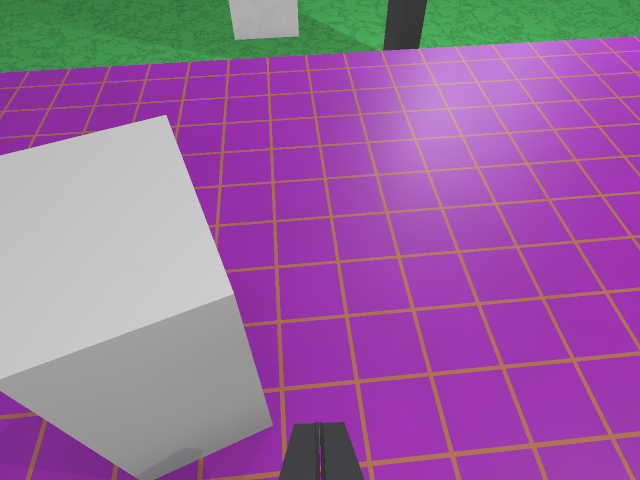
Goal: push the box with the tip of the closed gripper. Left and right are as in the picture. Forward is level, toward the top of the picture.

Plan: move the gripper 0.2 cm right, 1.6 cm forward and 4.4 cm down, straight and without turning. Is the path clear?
Yes.

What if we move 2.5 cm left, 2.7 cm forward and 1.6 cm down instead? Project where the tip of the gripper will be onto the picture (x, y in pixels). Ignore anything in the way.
(244, 365)

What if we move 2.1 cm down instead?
(320, 459)

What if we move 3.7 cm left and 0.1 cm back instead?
(178, 445)

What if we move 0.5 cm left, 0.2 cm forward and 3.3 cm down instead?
(304, 461)

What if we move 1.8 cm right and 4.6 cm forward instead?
(373, 291)

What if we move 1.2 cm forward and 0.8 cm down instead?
(319, 403)

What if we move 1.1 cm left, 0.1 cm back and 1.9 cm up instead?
(270, 418)
